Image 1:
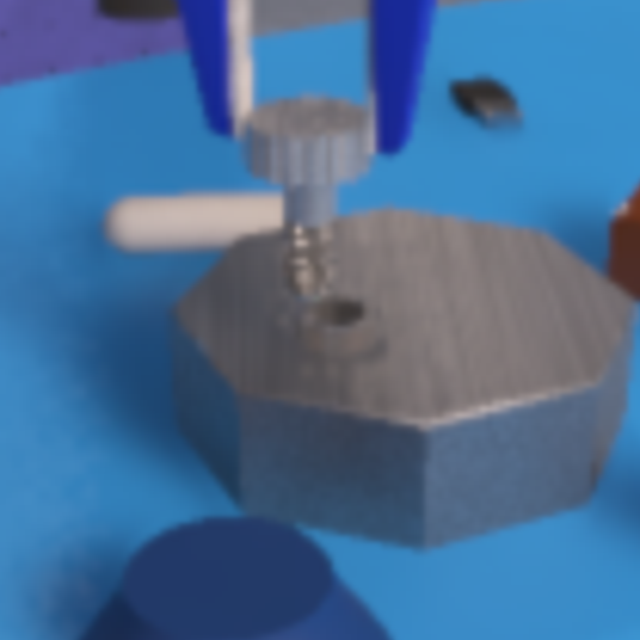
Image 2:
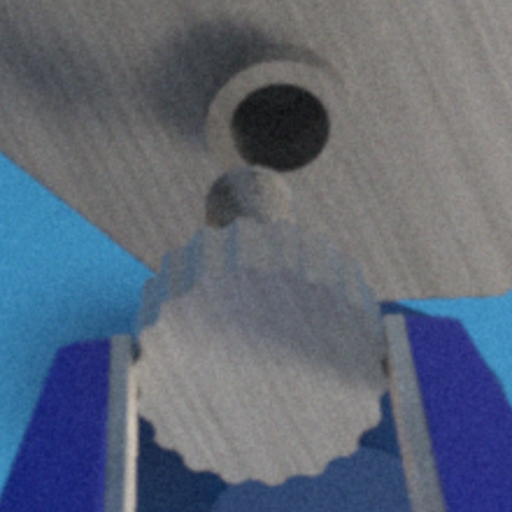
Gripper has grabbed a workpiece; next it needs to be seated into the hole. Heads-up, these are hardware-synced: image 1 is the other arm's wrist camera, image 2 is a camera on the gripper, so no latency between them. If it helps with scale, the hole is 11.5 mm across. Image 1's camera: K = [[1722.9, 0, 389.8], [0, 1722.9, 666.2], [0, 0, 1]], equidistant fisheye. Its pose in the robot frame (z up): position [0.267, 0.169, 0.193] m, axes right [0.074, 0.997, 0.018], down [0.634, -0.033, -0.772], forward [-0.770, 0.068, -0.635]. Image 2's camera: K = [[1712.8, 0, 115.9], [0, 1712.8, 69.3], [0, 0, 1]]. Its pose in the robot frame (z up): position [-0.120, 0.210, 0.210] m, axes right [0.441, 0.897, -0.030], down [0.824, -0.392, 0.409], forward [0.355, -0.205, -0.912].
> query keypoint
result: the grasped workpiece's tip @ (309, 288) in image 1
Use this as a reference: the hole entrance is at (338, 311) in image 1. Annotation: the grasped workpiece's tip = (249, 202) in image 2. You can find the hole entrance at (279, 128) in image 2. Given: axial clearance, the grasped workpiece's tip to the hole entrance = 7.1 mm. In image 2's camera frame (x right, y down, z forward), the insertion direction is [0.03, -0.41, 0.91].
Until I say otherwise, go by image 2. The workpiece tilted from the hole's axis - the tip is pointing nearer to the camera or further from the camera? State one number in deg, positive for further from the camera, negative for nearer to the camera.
+1
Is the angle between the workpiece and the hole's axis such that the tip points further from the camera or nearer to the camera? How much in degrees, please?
Further, 1°
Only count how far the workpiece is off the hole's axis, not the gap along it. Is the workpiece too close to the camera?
No.
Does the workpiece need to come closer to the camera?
Yes.
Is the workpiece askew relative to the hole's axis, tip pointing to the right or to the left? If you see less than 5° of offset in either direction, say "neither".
neither
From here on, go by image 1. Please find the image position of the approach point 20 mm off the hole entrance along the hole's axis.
(338, 220)
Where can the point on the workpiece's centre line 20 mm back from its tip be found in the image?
(308, 193)
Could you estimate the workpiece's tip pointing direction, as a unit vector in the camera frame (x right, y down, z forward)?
[-0.01, 0.79, 0.61]
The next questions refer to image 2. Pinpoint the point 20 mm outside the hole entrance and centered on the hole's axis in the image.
(291, 213)
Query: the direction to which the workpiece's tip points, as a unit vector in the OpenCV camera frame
[0.04, -0.39, 0.92]
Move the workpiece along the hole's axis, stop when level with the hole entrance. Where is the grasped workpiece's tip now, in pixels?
(246, 172)
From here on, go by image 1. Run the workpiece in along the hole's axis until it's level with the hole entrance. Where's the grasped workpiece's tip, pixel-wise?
(309, 320)
